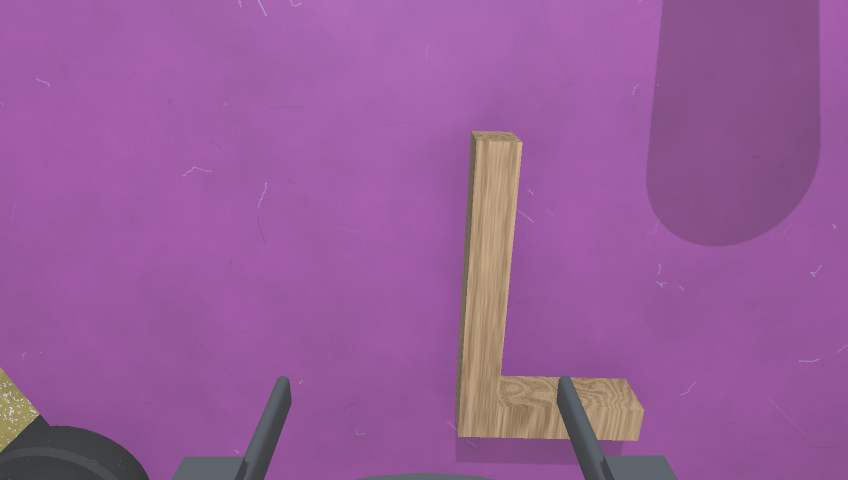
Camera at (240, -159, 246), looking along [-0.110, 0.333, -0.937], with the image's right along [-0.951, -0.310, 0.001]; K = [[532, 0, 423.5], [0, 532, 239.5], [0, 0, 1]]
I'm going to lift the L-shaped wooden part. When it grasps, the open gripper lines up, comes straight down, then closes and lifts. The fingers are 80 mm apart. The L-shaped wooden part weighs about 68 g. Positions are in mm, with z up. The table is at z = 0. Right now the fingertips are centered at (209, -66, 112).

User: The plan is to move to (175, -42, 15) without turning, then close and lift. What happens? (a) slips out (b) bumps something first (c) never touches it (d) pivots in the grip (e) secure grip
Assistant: e

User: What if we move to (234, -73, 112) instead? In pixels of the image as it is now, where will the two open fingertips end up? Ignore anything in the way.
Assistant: (215, 347) and (489, 346)
